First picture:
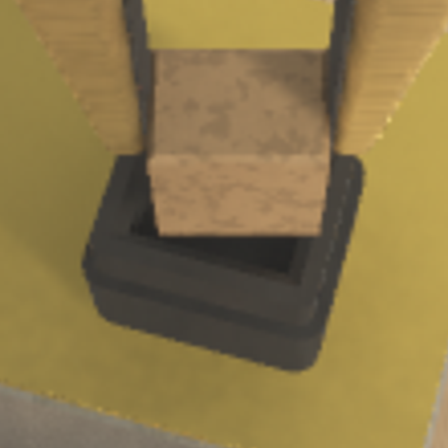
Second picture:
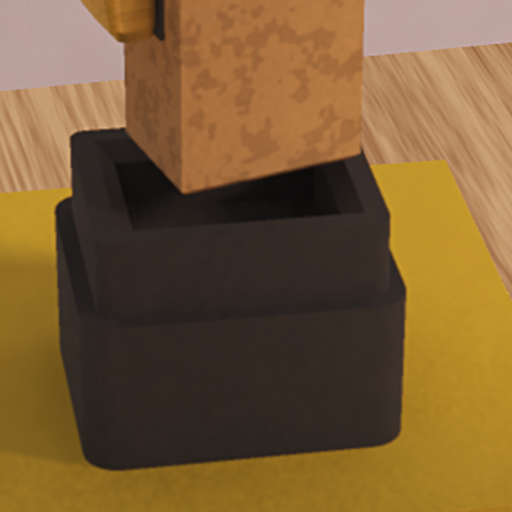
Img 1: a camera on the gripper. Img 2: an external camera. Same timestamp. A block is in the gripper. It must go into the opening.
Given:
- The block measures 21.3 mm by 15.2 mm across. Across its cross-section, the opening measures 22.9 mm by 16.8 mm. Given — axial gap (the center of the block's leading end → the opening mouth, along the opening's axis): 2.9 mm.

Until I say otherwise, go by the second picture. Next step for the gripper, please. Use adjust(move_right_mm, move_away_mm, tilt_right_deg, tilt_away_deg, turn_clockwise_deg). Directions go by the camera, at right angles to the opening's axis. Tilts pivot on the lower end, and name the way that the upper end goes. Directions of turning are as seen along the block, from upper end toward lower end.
adjust(-1.7, -1.1, 0, 0, 16)
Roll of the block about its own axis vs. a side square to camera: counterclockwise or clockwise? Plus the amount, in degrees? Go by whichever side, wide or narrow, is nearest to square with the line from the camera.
counterclockwise, 25°
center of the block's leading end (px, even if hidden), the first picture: (239, 183)
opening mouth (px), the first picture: (224, 193)
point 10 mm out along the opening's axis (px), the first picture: (223, 164)
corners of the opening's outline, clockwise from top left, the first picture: (162, 120), (320, 160), (288, 270), (127, 227)
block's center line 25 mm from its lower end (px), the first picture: (239, 103)
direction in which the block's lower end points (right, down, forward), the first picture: [0.00, 0.27, 0.96]
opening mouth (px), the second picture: (227, 176)
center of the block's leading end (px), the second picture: (242, 148)
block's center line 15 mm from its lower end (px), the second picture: (242, 24)
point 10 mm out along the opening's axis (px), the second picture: (227, 94)
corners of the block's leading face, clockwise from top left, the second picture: (134, 138), (296, 104), (351, 157), (186, 194)
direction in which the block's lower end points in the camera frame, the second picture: [-0.03, 0.83, 0.56]
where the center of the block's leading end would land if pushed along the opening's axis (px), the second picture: (242, 171)
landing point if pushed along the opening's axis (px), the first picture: (239, 191)
